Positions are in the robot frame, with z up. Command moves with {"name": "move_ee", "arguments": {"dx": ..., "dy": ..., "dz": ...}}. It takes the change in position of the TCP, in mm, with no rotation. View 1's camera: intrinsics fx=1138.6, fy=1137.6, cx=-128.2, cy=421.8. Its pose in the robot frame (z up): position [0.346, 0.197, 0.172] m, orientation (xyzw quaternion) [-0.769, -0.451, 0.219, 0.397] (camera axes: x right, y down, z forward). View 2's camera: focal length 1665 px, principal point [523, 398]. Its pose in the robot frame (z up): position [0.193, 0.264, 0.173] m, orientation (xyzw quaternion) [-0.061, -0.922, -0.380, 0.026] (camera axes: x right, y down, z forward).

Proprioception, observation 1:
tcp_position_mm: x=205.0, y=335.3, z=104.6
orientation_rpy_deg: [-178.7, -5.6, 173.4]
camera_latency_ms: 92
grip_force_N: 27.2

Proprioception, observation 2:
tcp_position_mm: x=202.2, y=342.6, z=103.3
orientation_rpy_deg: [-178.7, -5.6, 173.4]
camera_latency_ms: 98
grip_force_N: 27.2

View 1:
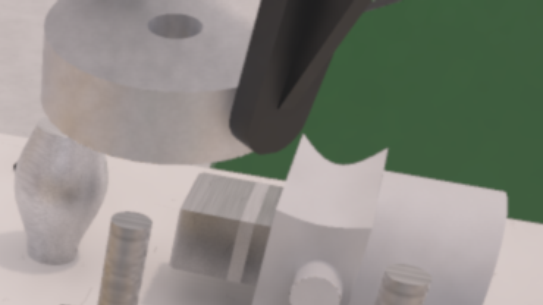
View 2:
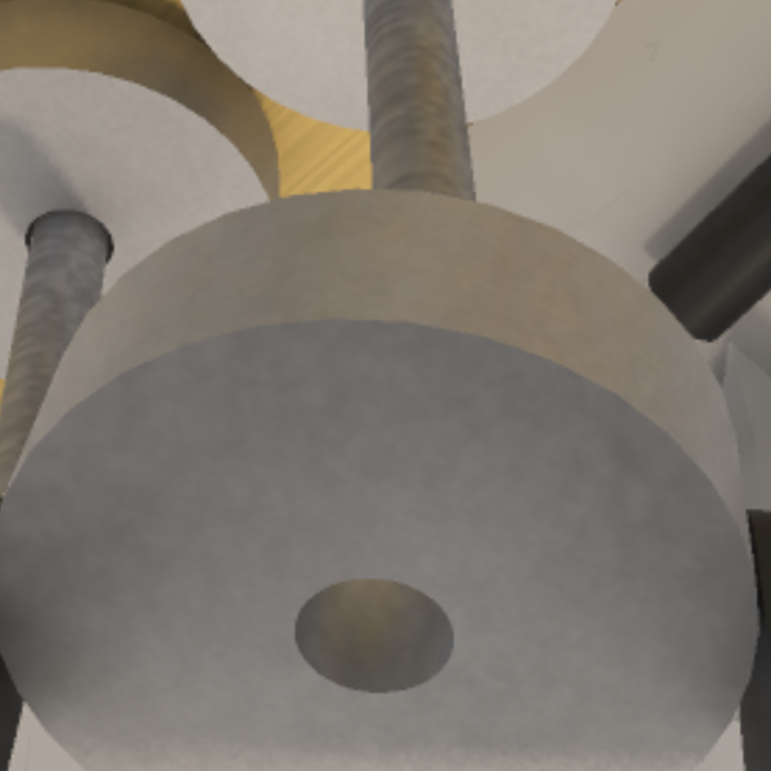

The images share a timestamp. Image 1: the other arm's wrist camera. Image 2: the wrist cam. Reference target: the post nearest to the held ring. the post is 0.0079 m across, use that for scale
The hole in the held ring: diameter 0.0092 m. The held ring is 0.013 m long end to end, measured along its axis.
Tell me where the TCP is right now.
x=202.2, y=342.6, z=103.3

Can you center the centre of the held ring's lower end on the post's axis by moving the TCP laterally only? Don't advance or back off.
{"name": "move_ee", "arguments": {"dx": -3.5, "dy": 0.4, "dz": 0.0}}

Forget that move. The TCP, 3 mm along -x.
{"name": "move_ee", "arguments": {"dx": -3.0, "dy": 0.0, "dz": 0.0}}

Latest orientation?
[-178.7, -5.6, 173.4]

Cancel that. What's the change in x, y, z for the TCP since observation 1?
x=-2.8, y=7.3, z=-1.3
